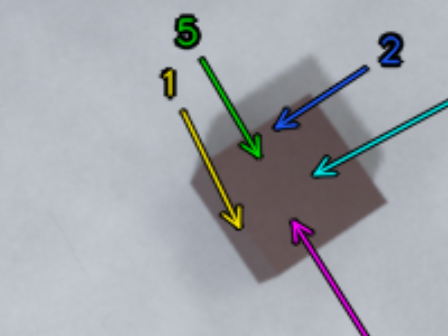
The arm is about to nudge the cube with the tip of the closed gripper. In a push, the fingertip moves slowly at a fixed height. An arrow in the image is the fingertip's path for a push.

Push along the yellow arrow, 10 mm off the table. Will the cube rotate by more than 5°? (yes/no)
yes
